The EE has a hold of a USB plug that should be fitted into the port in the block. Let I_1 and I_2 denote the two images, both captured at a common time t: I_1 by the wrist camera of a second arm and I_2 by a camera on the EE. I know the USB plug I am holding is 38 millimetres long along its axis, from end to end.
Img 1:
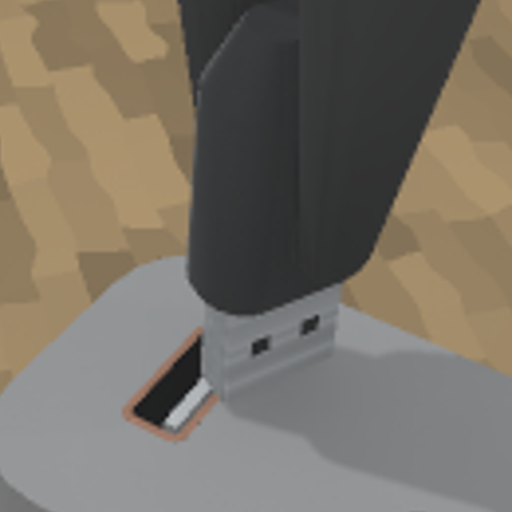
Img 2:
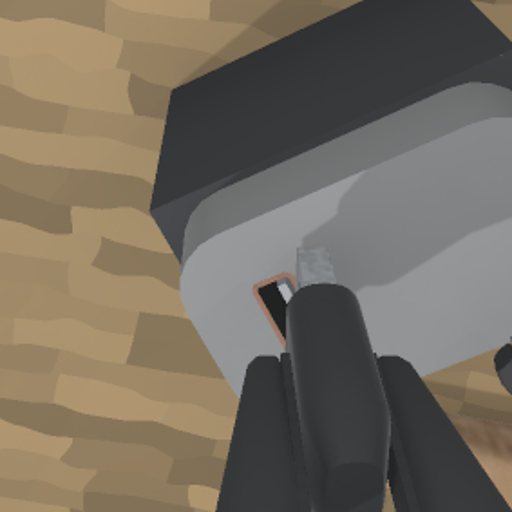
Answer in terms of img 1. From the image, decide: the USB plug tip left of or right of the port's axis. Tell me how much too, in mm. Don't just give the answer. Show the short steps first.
Tip at (266, 365), port at (191, 381)
Gap along the axis ≈ 1.1 mm
Pushed straight in, it lands at (266, 374)
Its miss has a component of 74.0 px right
Scale that way ≈ 10.83 px/mm
Offset = 74.0 / 10.83 = 6.8 mm
=> right, 6.8 mm
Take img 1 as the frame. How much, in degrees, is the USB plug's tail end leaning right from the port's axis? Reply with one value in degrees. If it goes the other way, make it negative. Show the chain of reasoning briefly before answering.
Tip at (266, 365)
30 mm back along its center line: (295, 99)
If it were straight, that would be at (289, 95)
The difference has a component of 5.9 px right
At about 12.13 px/mm, that's 5.9 / 12.13 = 0.5 mm
Its tail end leans asin(0.5 / 30) = 1° that way, so its tip points left
=> 1
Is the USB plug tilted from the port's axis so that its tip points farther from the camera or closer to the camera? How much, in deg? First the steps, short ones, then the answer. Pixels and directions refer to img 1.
Tip at (266, 365)
30 mm back along its center line: (295, 99)
If it were straight, that would be at (289, 95)
The difference has a component of 3.7 px closer to the camera
At about 6.76 px/mm, that's 3.7 / 6.76 = 0.5 mm
Its tail end leans asin(0.5 / 30) = 1° that way, so its tip points farther from the camera
=> farther, 1°
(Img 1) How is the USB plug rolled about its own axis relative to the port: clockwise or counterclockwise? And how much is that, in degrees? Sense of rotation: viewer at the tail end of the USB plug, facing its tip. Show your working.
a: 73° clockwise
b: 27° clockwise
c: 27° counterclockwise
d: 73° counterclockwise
Across its tip, its midline runs from (210, 389) to (319, 342)
Matched to the port, that would run from (232, 406) to (298, 327)
So it's rolled about 27° clockwise
=> b
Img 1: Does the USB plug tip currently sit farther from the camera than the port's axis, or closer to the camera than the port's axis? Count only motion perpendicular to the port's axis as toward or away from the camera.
farther
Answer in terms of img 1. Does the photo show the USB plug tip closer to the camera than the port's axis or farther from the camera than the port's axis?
farther
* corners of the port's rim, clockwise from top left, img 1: (205, 329), (250, 350), (176, 437), (128, 413)
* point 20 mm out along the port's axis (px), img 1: (200, 207)
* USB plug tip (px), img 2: (310, 282)
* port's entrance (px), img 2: (290, 315)
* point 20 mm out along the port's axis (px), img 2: (301, 414)
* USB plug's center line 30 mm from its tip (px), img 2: (341, 440)
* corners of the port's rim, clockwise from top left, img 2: (256, 288), (287, 275), (324, 341), (293, 354)
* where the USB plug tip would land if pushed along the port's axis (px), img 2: (310, 278)
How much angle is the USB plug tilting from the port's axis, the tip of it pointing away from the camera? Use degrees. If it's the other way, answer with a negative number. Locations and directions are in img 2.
0
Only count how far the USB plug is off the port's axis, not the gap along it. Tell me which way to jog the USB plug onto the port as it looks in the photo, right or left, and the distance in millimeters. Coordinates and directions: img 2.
Left, 3.6 millimeters
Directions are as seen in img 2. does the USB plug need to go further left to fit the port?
yes
